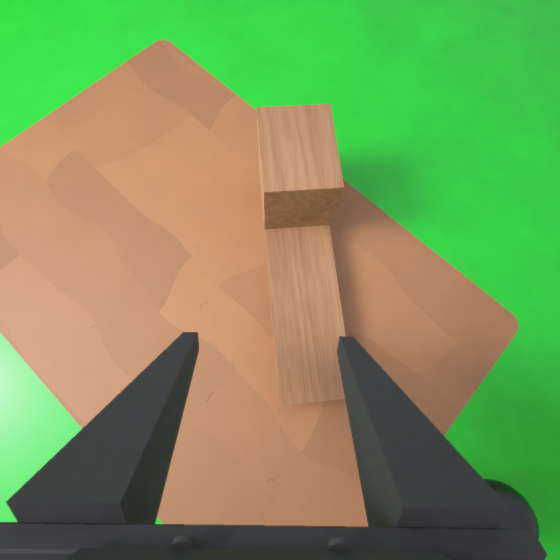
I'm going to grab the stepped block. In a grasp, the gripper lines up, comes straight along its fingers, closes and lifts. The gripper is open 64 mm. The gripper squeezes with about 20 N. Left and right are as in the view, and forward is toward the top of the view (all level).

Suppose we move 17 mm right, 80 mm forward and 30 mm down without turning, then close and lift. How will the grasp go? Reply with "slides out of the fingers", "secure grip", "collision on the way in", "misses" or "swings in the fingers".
secure grip
